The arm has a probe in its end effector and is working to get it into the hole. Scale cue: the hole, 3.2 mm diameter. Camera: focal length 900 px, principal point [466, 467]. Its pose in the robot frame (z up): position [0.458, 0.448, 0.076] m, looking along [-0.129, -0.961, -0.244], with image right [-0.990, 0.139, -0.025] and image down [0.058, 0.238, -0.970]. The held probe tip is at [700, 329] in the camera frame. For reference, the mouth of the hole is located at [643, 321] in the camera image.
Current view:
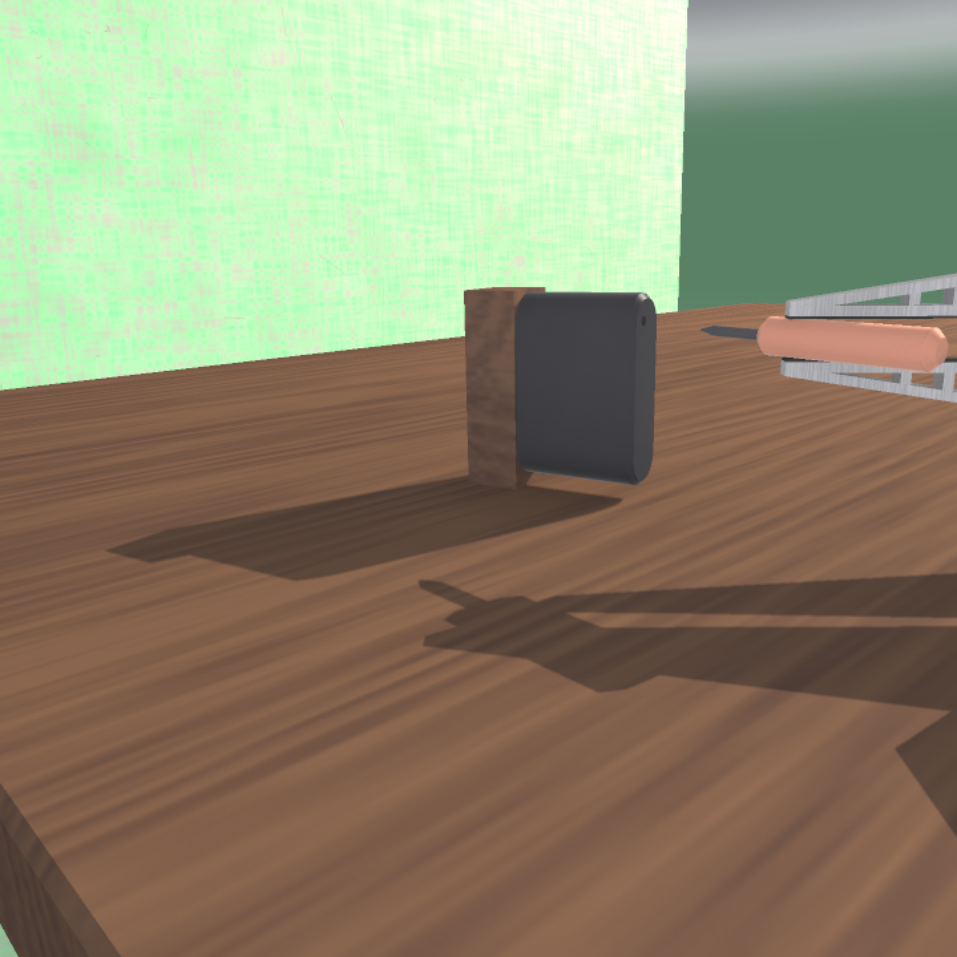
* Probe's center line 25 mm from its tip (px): [782, 336]
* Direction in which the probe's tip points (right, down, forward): [-0.63, -0.19, 0.75]
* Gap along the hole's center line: 17 mm
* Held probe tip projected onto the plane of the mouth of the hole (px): [641, 327]
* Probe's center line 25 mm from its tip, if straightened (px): [795, 332]

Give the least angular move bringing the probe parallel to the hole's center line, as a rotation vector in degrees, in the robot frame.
[1, 1, 18]

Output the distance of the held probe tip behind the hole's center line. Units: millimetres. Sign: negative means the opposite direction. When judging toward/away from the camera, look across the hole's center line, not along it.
-1

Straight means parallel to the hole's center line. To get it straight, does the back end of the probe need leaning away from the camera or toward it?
Away from the camera

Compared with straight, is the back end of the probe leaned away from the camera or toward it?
Toward the camera

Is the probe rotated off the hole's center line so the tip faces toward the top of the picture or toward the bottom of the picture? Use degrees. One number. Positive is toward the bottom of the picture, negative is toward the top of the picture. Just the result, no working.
-3

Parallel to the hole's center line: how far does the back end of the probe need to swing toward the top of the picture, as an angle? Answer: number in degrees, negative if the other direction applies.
+3

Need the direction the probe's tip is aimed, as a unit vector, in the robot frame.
[0.52, -0.86, 0.02]
